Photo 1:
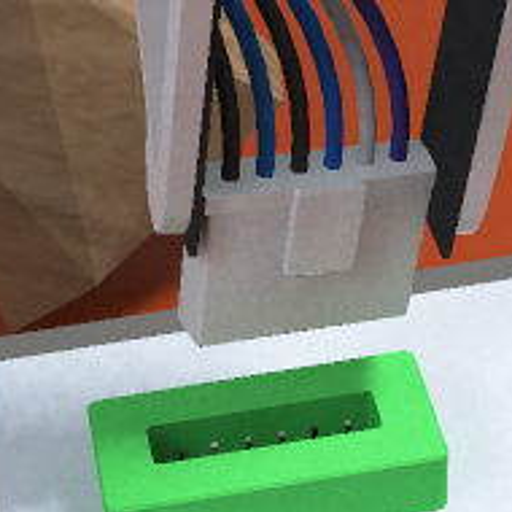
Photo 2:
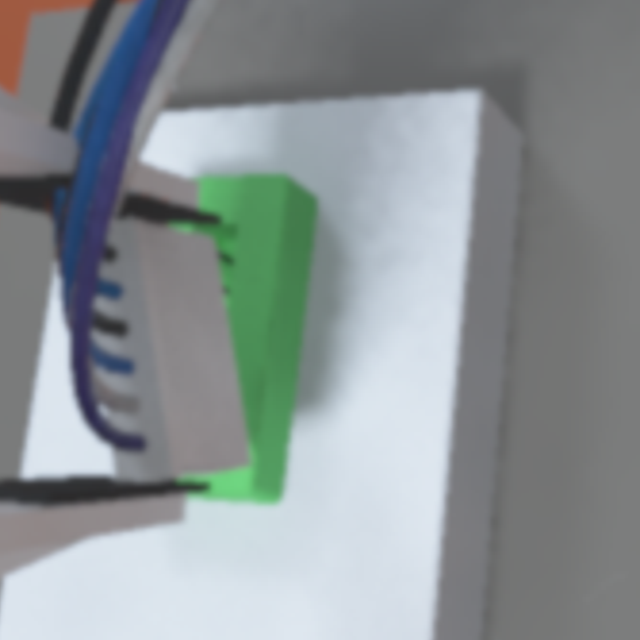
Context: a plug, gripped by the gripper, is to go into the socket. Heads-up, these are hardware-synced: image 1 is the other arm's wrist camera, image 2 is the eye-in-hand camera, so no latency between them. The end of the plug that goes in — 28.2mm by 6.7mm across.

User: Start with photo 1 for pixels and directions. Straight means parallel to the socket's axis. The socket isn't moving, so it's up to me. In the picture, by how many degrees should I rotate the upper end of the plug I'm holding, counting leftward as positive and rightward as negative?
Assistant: 10°

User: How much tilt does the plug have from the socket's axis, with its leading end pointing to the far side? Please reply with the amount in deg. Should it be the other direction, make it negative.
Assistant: -4

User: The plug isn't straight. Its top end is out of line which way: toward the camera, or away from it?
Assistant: away

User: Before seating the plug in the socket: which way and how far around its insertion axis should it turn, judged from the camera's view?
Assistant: clockwise 13°

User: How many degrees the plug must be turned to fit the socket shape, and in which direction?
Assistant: 13° clockwise

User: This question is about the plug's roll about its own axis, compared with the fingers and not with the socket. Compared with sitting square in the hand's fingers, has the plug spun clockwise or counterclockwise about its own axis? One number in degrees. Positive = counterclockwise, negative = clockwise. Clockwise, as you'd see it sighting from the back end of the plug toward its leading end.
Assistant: +13

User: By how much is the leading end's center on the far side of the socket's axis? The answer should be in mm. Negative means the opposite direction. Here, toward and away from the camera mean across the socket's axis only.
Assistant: +8.5

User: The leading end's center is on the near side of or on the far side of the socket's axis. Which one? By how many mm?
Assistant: Far side, 8.5 mm
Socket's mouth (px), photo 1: [264, 427]
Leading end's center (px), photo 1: [293, 316]
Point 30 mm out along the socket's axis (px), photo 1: [247, 217]
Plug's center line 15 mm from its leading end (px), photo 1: [310, 205]
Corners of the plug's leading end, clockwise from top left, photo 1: [175, 316], [384, 286], [408, 316], [196, 349]
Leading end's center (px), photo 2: [209, 355]
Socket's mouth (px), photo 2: [201, 328]
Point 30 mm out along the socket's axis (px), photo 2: [68, 264]
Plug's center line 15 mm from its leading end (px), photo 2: [146, 349]
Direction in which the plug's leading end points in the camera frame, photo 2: [0.44, 0.10, 0.89]
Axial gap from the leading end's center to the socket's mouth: 9.7 mm
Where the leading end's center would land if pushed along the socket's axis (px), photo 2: [247, 372]
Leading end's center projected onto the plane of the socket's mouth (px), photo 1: [297, 379]

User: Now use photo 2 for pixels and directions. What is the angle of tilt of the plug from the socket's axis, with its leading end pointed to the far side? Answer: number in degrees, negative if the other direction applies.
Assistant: +6
